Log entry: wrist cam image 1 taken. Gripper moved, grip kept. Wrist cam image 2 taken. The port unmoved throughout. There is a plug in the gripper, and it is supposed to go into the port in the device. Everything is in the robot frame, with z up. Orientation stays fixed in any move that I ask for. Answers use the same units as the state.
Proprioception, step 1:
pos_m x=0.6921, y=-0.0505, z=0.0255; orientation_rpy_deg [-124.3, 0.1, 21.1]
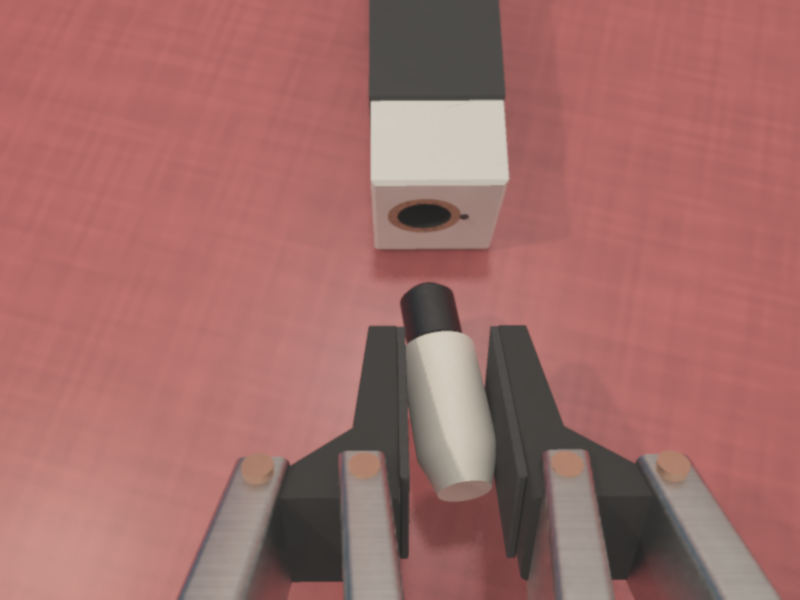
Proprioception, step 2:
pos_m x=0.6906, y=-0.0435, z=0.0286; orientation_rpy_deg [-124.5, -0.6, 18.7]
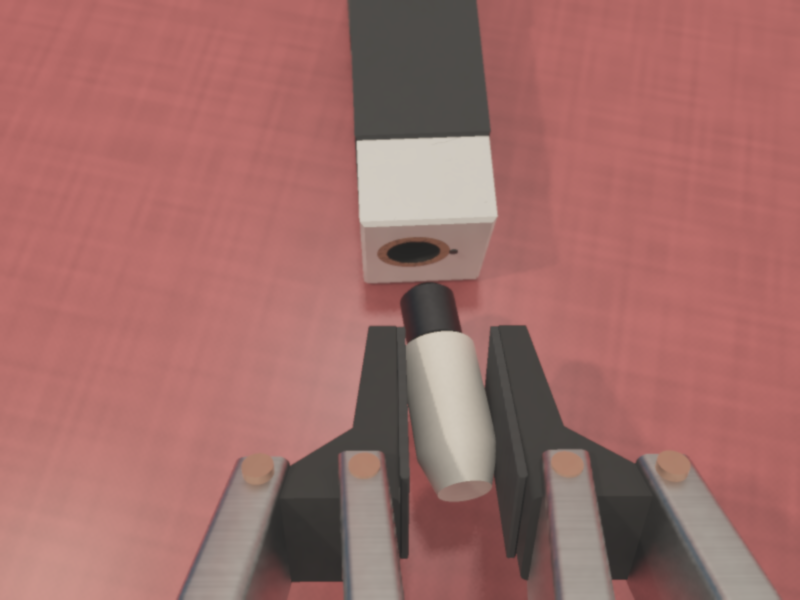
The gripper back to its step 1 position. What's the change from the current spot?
x=0.0015, y=-0.0070, z=-0.0031
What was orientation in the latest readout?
[-124.5, -0.6, 18.7]
